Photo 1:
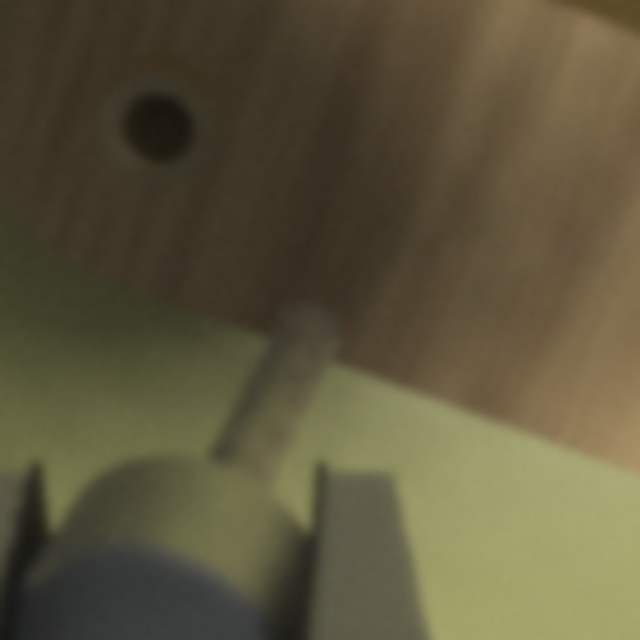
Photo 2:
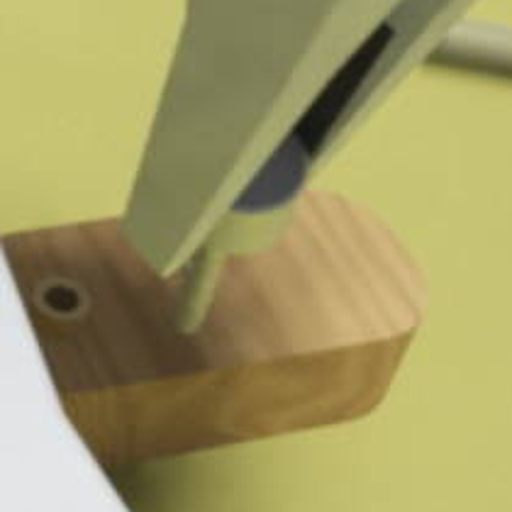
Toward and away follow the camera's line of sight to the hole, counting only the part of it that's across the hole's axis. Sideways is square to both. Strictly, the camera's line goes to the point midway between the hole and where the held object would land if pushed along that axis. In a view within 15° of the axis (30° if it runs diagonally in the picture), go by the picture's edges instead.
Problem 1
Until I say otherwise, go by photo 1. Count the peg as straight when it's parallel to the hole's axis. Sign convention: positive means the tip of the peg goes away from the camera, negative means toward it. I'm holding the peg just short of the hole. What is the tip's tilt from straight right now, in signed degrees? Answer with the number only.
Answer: -9
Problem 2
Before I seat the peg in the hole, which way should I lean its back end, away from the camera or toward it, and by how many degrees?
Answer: Toward the camera, by 9 degrees.
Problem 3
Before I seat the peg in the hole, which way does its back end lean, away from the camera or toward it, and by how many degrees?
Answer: Away from the camera, by 9 degrees.
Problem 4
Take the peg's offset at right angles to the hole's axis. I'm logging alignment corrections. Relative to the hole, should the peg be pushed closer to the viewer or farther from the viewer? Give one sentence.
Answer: It should be pushed closer to the viewer.
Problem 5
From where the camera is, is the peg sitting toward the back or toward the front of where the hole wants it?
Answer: back
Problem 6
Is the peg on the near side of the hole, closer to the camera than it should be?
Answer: No
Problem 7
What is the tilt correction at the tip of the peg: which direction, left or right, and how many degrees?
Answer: Left, 8°
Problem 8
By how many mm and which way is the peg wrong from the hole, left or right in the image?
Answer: 14 mm right
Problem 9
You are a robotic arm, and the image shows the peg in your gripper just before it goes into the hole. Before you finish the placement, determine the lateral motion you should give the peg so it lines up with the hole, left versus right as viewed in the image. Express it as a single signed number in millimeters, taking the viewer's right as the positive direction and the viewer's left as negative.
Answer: -14 mm
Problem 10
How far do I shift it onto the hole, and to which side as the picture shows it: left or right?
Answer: 14 mm to the left
